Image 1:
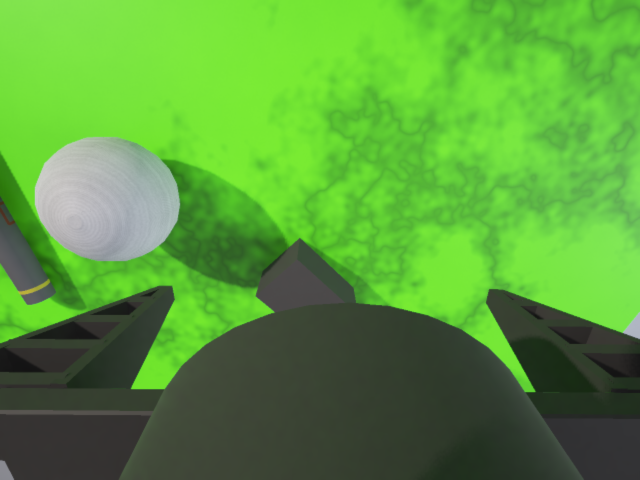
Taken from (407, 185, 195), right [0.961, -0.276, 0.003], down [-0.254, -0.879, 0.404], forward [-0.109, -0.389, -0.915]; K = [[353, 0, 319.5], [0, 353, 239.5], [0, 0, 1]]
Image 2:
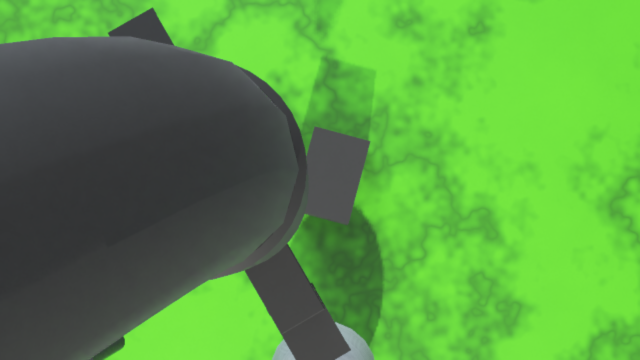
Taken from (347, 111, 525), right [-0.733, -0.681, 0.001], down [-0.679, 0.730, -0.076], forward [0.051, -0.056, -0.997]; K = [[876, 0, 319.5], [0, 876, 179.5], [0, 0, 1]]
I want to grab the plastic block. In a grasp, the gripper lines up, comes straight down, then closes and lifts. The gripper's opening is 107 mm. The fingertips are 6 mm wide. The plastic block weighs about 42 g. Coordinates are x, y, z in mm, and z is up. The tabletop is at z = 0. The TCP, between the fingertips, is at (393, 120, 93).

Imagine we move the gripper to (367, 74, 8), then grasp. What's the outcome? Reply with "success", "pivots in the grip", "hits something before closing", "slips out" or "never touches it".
success

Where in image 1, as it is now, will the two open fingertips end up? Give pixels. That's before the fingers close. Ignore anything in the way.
(220, 290) and (392, 291)
